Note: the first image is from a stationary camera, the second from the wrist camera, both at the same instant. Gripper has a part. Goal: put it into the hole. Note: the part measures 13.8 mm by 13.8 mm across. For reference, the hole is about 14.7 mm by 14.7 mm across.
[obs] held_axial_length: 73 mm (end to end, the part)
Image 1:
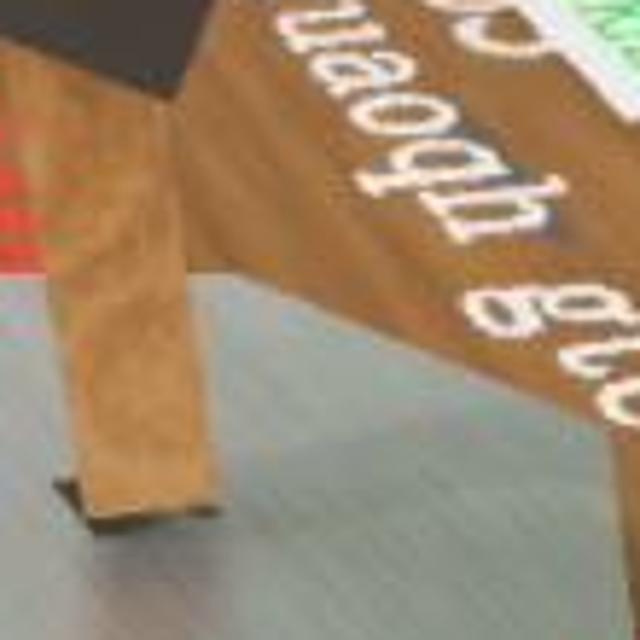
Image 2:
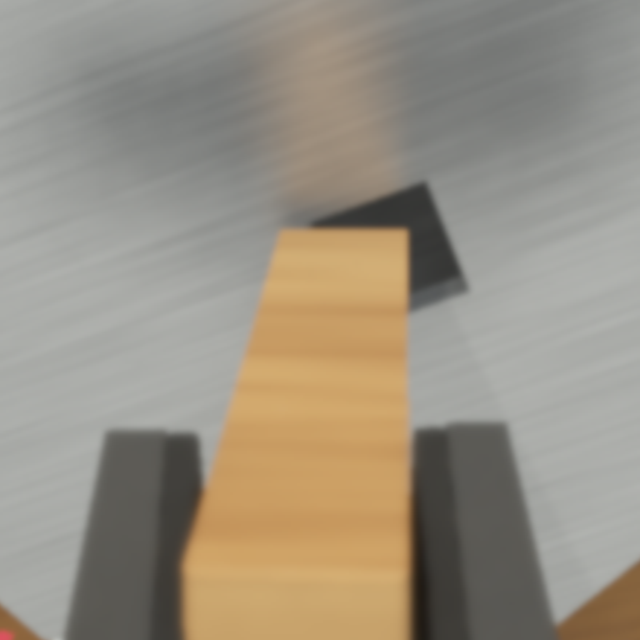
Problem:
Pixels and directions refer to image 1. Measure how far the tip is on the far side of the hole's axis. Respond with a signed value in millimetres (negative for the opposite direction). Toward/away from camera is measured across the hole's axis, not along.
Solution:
-5.0
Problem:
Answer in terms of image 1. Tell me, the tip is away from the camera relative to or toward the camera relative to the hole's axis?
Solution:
toward
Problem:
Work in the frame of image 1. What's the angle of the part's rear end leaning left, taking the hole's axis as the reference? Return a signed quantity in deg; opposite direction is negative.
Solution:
7
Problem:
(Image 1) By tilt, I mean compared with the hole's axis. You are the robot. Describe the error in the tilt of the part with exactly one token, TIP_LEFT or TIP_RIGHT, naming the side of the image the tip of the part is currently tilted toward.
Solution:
TIP_RIGHT
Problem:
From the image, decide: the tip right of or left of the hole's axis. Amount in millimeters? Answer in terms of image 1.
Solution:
right, 1.5 mm
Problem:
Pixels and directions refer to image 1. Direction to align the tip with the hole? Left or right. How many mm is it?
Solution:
left, 1.5 mm
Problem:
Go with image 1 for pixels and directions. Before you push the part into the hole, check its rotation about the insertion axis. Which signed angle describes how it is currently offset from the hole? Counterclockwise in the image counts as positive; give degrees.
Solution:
-21°
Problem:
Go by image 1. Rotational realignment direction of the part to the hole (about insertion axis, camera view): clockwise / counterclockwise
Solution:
counterclockwise
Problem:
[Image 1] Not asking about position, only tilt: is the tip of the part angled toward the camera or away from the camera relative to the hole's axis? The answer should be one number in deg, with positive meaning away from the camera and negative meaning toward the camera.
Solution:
3
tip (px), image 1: [150, 481]
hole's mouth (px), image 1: [136, 498]
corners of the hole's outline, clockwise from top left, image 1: [49, 481], [175, 459], [224, 515], [96, 538]
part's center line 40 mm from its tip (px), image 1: [92, 129]
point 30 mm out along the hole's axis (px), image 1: [128, 233]
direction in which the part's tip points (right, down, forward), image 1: [0.10, 0.76, 0.64]
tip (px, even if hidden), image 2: [344, 288]
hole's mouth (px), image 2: [388, 258]
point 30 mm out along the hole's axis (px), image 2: [402, 393]
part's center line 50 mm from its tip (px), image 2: [318, 502]
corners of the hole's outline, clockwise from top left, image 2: [303, 224], [426, 179], [471, 291], [351, 334]
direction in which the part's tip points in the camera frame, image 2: [0.06, -0.15, 0.99]
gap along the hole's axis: 4.4 mm
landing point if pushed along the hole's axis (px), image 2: [343, 271]
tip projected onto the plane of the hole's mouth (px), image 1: [151, 519]
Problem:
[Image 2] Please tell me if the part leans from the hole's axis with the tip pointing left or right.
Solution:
right
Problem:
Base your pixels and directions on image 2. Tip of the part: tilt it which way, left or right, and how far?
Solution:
3° to the left
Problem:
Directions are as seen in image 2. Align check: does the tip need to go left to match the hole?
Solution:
no
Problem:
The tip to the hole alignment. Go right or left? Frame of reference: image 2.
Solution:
right
